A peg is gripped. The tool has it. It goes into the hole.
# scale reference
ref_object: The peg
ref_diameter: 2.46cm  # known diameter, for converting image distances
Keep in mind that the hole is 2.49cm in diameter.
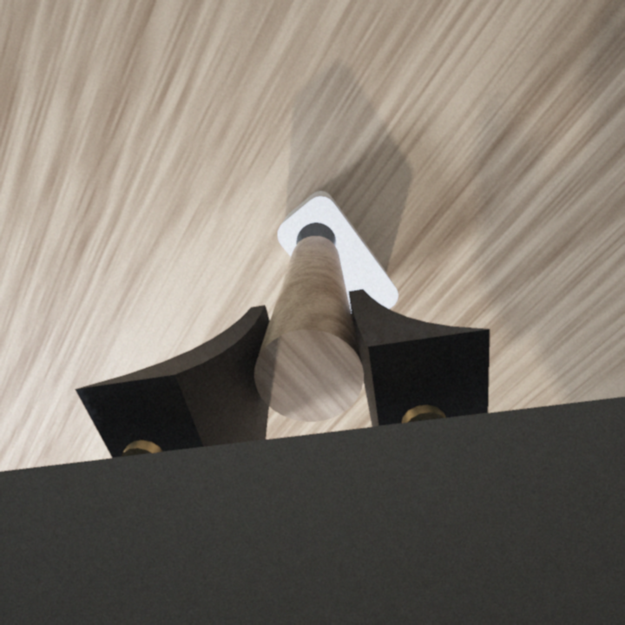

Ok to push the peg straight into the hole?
Yes. It's lined up and straight, so push it straight in.
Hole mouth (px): [316, 242]
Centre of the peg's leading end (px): [315, 260]
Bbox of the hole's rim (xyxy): [296, 222, 336, 262]
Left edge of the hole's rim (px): [296, 242]
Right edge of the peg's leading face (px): [339, 260]
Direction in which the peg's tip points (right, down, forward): [0.04, -0.39, 0.92]

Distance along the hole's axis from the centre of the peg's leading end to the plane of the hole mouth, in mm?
Can't tell exactly from nearly end-on: roughly 36 to 58 mm. A side view would help.
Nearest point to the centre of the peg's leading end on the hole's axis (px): [315, 260]
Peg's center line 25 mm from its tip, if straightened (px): [314, 275]
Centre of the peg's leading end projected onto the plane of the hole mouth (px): [316, 242]
